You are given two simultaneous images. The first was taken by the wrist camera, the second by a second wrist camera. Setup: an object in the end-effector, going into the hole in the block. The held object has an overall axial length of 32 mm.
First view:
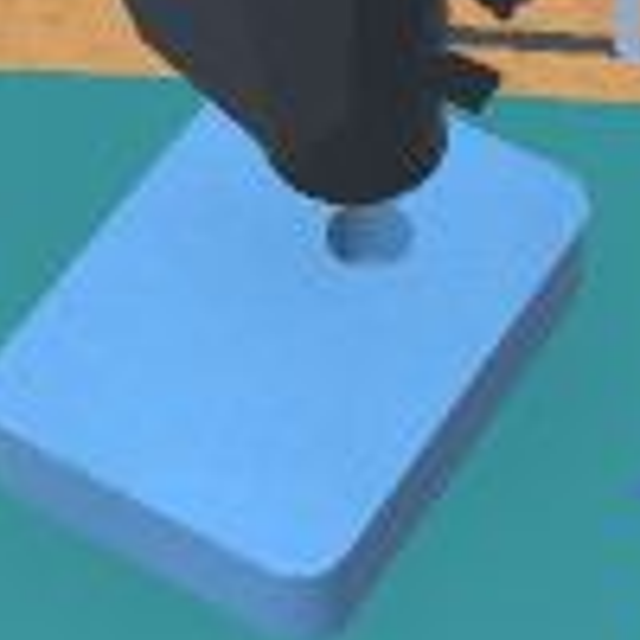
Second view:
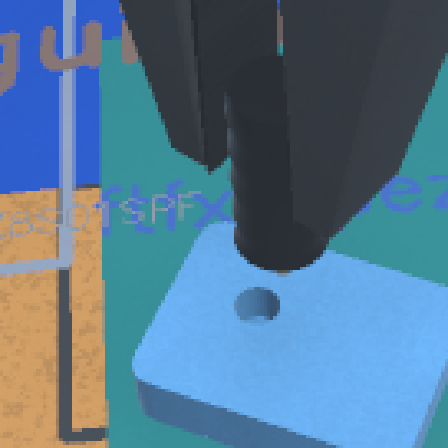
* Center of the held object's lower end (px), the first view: (356,199)
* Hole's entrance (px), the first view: (370,234)
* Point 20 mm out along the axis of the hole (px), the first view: (366,43)
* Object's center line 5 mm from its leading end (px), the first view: (355,151)
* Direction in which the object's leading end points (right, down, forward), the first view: [0.02, 0.45, 0.89]
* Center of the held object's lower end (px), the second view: (282,268)
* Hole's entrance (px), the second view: (257,305)
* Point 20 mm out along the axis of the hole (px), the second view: (252,208)
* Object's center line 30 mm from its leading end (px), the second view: (278,101)
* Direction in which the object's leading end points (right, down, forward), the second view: [0.02, 0.45, 0.89]
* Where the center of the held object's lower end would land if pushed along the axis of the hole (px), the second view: (283,306)
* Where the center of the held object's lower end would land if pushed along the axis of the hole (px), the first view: (358,274)

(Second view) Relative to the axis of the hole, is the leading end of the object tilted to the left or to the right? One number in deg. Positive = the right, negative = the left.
0
